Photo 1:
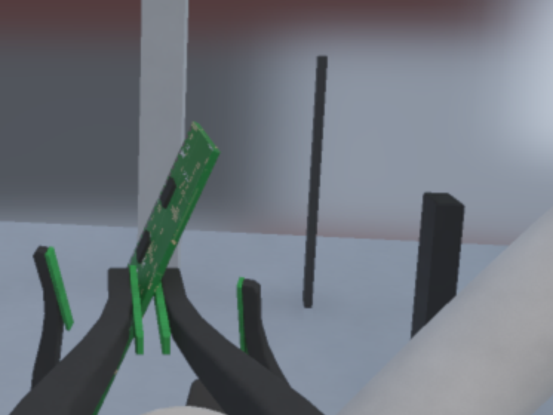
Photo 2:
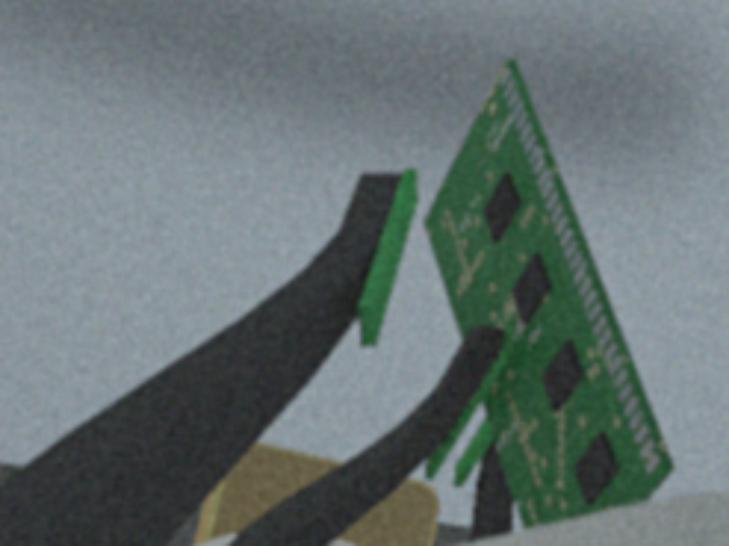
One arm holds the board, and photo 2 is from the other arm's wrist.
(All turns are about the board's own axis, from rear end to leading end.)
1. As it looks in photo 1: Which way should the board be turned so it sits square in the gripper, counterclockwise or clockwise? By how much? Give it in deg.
23° counterclockwise
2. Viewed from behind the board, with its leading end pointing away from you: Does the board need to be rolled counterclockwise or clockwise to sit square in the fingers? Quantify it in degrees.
23° counterclockwise
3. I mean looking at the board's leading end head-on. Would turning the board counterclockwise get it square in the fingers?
no
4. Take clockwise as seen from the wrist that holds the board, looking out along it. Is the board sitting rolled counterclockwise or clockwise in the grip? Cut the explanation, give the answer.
clockwise
